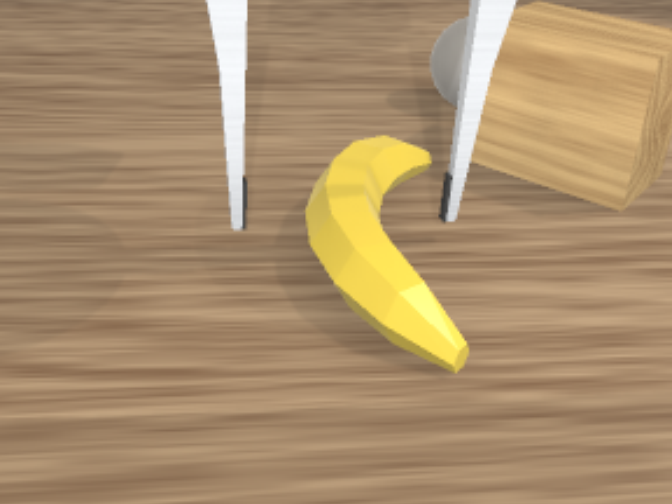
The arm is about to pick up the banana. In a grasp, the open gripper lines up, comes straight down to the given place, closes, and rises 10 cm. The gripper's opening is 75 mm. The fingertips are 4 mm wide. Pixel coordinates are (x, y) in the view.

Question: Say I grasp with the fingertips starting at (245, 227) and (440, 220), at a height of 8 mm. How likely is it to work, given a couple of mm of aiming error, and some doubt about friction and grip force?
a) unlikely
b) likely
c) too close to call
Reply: b
